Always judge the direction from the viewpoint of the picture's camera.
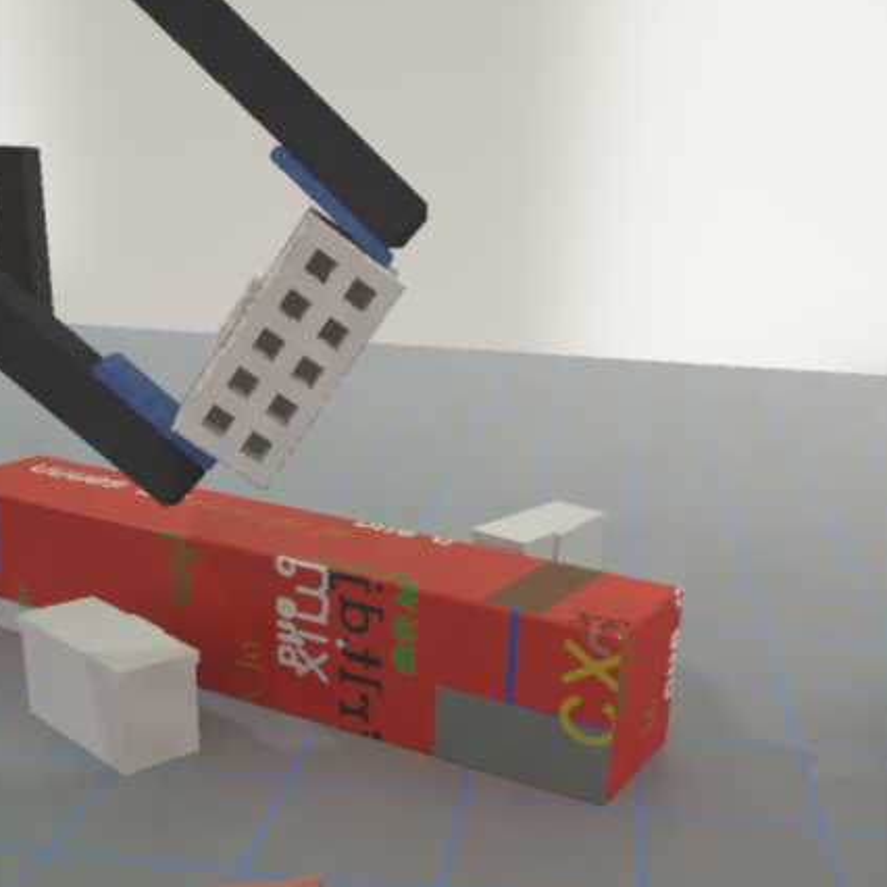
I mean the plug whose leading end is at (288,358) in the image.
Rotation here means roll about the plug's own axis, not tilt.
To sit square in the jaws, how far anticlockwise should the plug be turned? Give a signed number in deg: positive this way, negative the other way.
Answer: -7
